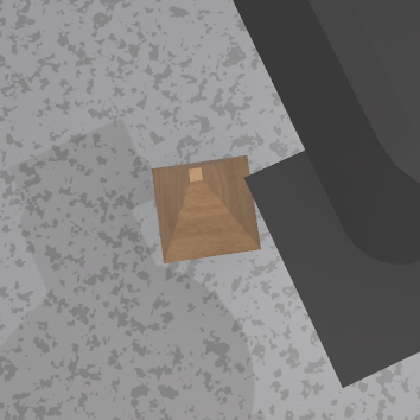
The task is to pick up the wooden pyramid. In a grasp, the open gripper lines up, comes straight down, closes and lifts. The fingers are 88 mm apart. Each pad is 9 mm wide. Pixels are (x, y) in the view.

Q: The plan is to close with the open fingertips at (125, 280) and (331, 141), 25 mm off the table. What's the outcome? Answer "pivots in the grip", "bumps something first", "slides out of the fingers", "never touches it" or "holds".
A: slides out of the fingers
